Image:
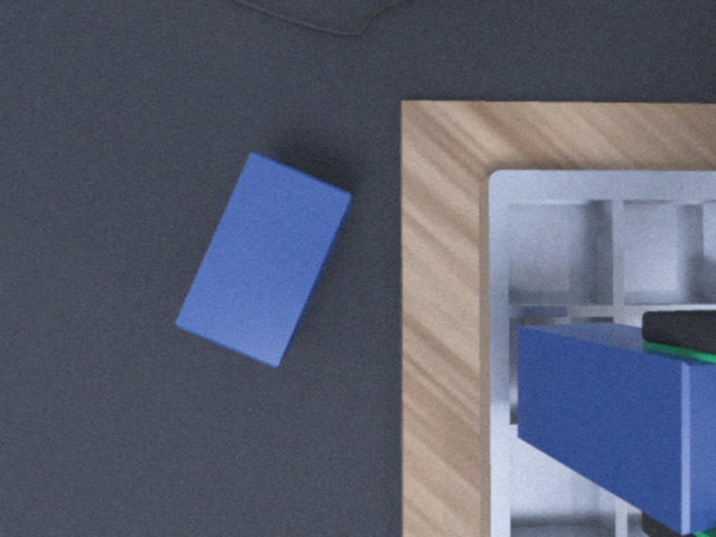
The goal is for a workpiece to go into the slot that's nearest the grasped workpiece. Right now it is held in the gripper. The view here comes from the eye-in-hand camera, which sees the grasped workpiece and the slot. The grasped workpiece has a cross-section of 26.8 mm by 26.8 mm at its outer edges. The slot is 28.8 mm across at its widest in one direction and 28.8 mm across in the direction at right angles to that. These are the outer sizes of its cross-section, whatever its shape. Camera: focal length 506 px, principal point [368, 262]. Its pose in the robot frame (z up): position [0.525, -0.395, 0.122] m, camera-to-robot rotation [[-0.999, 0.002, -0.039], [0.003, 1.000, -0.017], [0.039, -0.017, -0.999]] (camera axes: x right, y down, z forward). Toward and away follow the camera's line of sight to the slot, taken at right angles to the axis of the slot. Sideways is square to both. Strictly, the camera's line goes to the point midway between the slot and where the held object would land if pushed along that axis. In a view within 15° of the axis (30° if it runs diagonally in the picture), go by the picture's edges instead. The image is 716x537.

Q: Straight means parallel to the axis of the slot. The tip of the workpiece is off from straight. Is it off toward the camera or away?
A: toward
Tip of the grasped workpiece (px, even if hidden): [563, 377]
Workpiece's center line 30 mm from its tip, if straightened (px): [630, 410]
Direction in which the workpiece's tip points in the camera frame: [-0.28, 0.00, 0.96]
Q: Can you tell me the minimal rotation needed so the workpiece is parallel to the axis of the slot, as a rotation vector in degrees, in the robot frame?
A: [1, 14, 0]
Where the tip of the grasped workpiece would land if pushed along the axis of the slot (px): [546, 369]
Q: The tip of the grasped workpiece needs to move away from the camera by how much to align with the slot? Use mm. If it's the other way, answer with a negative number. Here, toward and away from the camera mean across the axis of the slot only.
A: 3.8
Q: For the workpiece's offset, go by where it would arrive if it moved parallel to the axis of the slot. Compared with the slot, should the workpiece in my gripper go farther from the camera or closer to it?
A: It should go farther from the camera.
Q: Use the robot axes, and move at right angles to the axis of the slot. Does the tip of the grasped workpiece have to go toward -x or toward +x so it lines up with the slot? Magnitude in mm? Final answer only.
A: -x, 4.1 mm
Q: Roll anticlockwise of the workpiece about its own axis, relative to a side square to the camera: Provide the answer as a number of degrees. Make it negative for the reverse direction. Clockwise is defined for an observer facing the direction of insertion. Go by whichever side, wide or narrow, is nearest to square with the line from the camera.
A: 19
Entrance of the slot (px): [561, 370]
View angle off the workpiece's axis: 39 deg
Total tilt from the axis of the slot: 14 deg
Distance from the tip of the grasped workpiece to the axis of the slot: 4.1 mm
